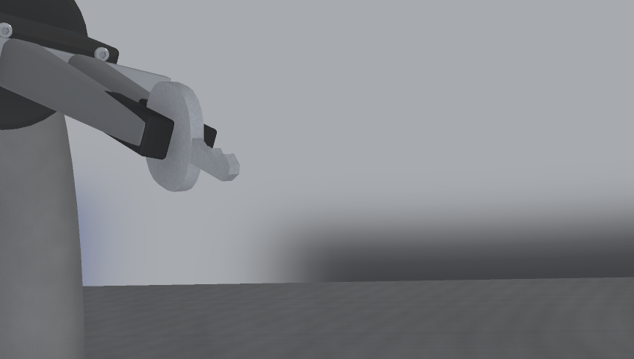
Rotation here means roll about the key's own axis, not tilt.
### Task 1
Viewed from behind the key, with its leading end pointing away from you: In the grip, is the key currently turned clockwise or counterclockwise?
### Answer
Clockwise

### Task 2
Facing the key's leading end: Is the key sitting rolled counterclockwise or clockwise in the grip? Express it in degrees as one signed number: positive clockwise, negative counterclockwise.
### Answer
-12

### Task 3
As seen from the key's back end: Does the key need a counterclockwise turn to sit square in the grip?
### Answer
Yes

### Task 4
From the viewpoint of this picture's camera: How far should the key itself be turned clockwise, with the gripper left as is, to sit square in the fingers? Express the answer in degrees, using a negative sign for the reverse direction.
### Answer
+12
